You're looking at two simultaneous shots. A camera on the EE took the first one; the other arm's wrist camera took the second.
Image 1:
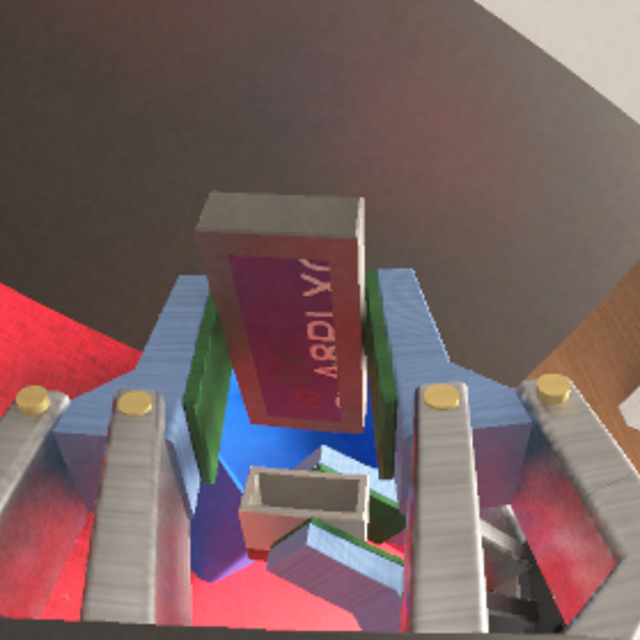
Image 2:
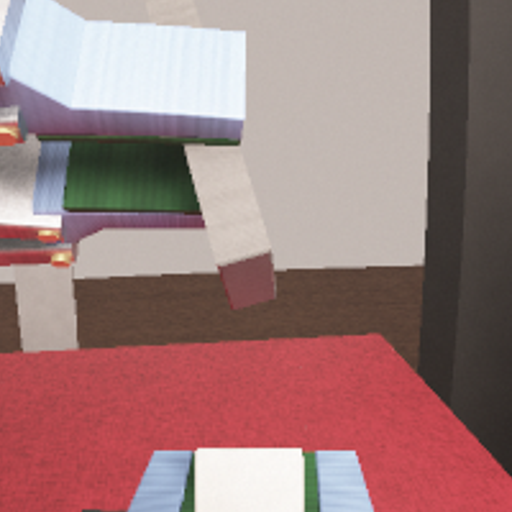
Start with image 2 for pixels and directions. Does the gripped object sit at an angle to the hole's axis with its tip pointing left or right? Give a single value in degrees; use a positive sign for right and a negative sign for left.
+16
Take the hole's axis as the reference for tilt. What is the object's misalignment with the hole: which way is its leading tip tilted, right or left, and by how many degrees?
Right, 16 degrees
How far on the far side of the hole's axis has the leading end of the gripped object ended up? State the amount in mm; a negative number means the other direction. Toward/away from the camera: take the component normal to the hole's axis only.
-2.5
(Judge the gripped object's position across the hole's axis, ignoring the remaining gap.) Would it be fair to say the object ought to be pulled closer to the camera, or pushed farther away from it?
pushed
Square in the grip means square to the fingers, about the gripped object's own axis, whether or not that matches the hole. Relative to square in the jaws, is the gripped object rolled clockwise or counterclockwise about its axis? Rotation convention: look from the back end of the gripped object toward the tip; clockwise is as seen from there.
Clockwise
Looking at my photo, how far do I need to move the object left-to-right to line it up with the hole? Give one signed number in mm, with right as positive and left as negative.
+0.9 mm
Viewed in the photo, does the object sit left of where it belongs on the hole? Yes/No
Yes
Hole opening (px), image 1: [305, 492]
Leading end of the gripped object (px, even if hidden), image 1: [309, 413]
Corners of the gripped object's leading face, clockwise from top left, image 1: [259, 392], [364, 401], [361, 433], [252, 423]
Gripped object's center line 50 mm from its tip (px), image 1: [284, 250]
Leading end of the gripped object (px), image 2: [250, 283]
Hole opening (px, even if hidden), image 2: [254, 457]
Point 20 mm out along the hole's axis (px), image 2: [254, 338]
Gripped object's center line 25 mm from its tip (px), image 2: [213, 159]
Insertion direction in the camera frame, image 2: [0.01, 0.96, -0.27]
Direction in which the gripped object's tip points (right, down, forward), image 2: [0.28, 0.92, -0.26]
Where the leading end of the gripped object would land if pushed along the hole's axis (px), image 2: [249, 456]
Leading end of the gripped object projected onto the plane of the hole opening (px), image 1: [315, 495]
